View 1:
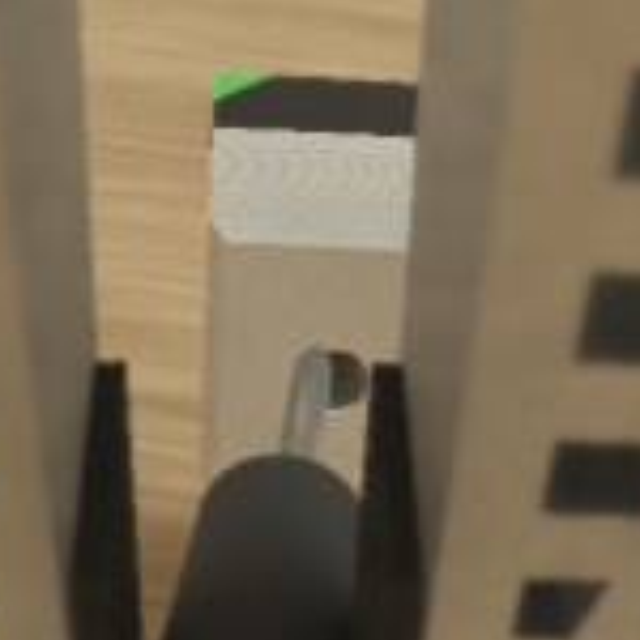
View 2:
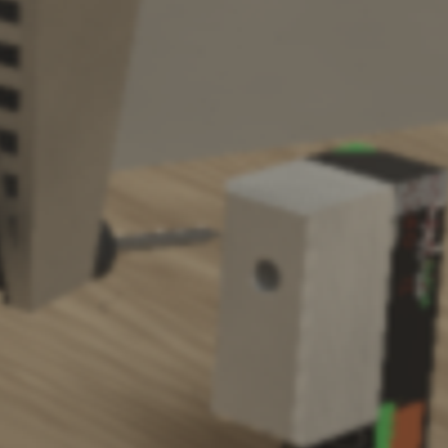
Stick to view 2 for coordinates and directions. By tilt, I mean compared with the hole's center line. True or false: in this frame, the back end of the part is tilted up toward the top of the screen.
True
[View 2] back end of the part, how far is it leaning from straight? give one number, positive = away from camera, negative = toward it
+4°
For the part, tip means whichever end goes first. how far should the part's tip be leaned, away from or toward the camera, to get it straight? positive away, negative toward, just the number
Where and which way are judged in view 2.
+4°
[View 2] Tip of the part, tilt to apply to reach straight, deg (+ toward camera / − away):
-4°
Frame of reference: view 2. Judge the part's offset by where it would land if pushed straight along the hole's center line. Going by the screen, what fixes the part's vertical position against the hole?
Bring it lower
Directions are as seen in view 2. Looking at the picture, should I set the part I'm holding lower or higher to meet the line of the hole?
lower
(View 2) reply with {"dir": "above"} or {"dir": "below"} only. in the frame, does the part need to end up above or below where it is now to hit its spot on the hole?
{"dir": "below"}
